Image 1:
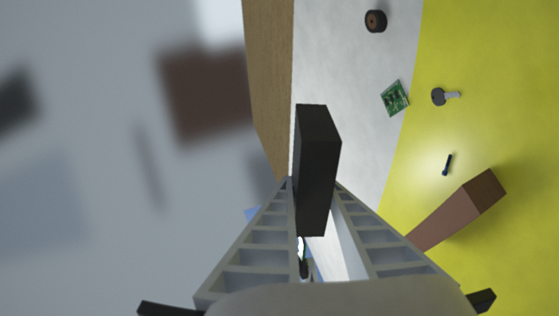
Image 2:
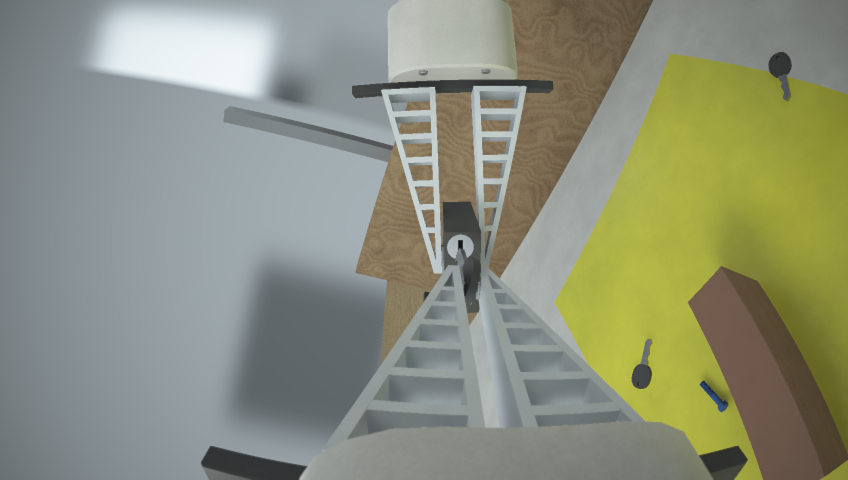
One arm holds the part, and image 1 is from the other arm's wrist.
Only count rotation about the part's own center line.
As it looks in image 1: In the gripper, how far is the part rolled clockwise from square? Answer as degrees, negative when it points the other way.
-14
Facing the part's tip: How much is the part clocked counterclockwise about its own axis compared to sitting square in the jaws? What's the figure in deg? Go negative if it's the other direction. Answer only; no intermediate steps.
14
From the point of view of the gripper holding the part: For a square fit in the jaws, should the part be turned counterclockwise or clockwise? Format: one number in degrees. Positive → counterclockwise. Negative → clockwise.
14
